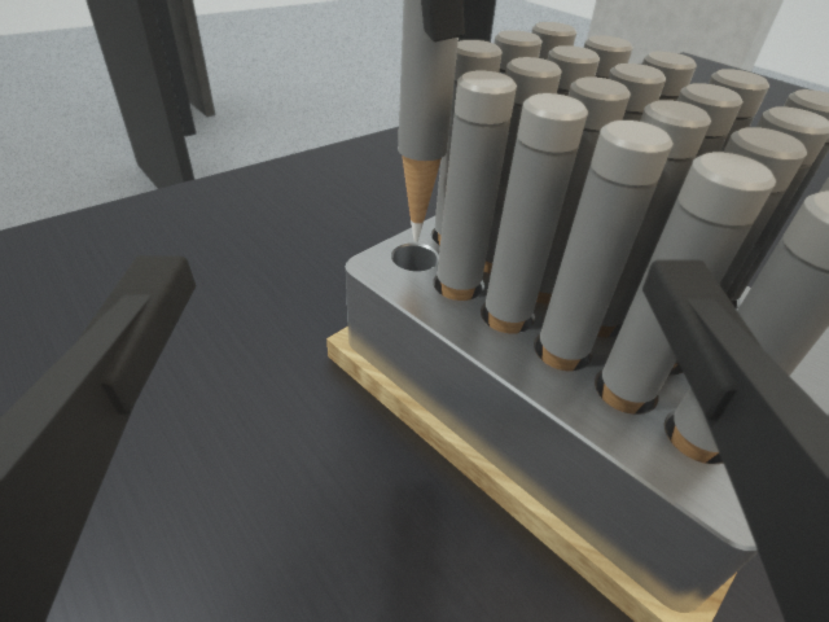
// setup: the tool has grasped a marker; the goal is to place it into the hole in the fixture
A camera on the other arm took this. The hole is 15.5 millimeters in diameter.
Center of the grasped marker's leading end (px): x=416, y=240
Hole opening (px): x=415, y=256
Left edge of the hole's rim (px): x=392, y=255
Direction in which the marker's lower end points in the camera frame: [-0.06, 0.75, 0.66]
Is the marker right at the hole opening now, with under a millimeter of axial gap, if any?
No
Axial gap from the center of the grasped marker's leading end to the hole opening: 0.65 cm
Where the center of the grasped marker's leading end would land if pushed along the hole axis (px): x=415, y=256
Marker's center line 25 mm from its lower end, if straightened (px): x=420, y=172
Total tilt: 0°
